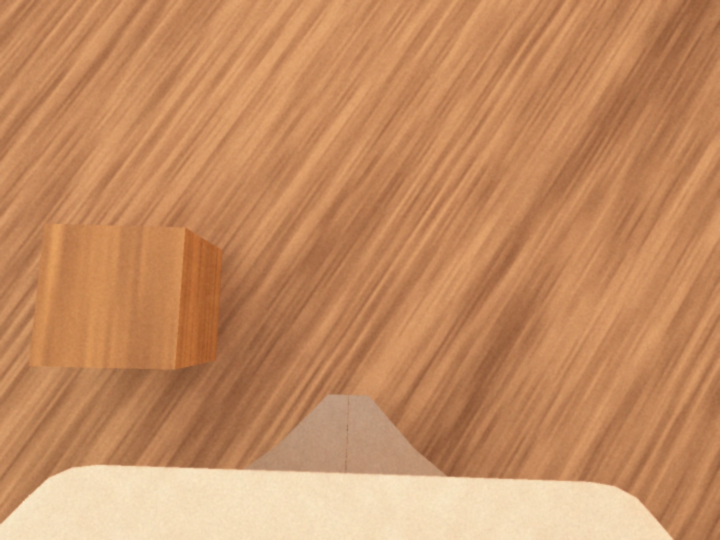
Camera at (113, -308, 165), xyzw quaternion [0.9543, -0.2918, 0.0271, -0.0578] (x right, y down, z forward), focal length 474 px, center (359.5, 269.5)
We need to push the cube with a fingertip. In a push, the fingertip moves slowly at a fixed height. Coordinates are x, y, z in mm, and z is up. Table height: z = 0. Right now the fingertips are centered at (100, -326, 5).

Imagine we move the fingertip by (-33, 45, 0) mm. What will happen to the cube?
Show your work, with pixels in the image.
The push goes from (348, 399) to (191, 340).
In the image, it goes mostly left.
The center of mass is at (140, 299). Projected to the push's height, it's at (158, 302).
The push's line passes below the center of mass.
Pushing left, below the center of mass, turns it clockwise.
Answer: It slides, and turns clockwise by about 20° (seen from above).

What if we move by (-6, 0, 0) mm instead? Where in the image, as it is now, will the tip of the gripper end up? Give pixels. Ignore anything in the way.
(333, 410)

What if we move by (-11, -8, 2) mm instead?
(333, 442)
